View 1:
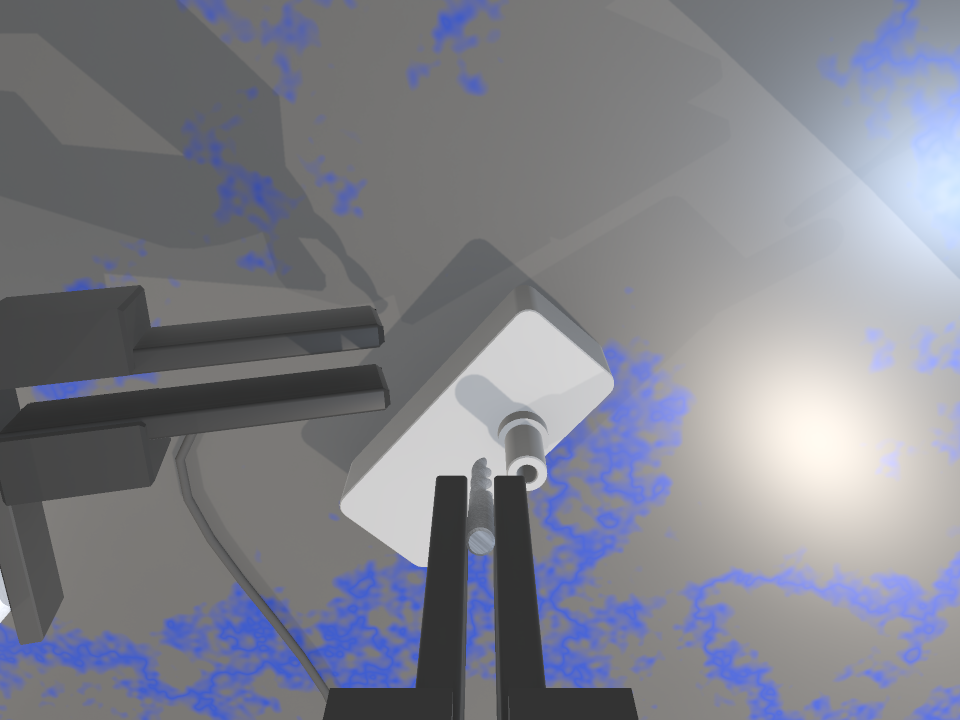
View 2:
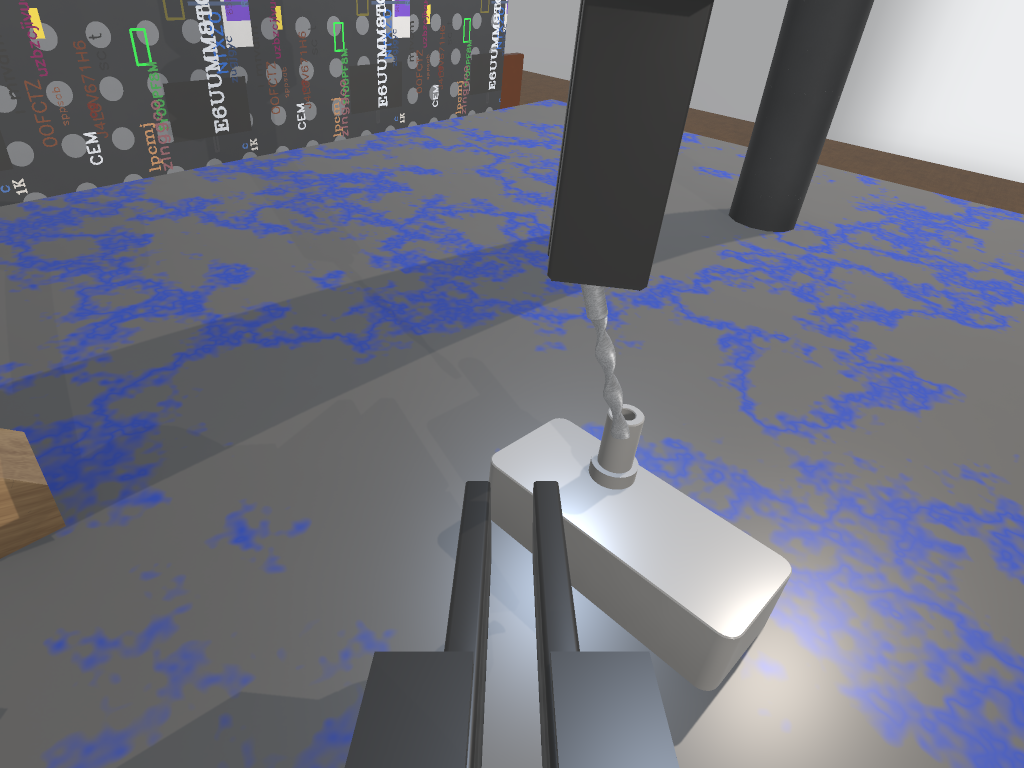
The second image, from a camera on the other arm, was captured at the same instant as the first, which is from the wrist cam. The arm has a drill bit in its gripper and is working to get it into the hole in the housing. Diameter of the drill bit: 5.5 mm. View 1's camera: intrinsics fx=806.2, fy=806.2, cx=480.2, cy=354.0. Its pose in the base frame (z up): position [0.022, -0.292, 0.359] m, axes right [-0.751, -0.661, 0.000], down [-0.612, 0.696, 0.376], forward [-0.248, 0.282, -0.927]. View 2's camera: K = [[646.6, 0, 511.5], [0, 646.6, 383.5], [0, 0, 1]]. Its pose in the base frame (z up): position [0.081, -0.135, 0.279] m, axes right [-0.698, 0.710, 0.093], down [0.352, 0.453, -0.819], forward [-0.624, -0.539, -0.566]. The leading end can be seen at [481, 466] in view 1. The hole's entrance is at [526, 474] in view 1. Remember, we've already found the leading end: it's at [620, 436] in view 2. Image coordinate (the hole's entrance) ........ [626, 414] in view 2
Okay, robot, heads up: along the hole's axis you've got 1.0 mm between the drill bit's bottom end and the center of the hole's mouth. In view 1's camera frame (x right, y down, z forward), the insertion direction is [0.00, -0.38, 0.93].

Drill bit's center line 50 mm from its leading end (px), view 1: [480, 511]
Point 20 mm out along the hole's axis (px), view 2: [639, 359]
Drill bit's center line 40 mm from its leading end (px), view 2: [598, 317]
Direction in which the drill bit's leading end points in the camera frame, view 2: [0.24, 0.81, 0.54]
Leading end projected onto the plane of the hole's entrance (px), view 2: [620, 439]
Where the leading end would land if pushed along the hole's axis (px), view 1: [481, 464]

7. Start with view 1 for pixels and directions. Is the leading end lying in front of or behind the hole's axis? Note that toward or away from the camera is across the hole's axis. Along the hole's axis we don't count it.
In front

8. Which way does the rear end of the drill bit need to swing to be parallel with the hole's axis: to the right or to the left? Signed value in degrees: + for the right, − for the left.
-1

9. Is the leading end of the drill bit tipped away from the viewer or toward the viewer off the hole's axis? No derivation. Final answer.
Away

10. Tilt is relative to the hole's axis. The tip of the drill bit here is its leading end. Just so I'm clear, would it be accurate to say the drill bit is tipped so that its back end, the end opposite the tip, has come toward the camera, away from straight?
Yes

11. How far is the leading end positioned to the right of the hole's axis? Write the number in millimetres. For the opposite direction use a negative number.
-12

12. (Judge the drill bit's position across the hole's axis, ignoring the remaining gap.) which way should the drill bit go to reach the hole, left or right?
right
